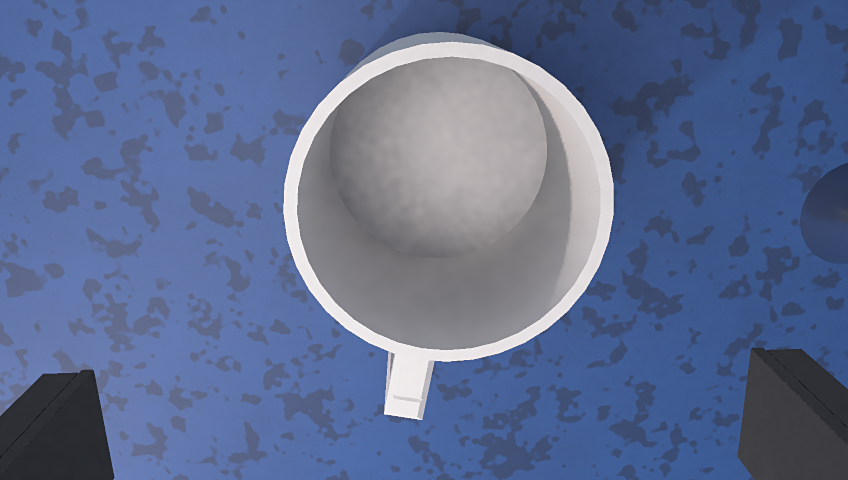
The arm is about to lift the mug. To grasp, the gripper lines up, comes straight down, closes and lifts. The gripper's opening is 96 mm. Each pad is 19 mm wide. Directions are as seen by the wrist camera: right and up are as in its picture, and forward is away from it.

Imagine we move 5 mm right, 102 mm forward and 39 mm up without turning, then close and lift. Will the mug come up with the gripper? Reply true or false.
true

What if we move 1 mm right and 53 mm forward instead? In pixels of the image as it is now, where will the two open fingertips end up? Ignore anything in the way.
[216, 362] and [641, 348]
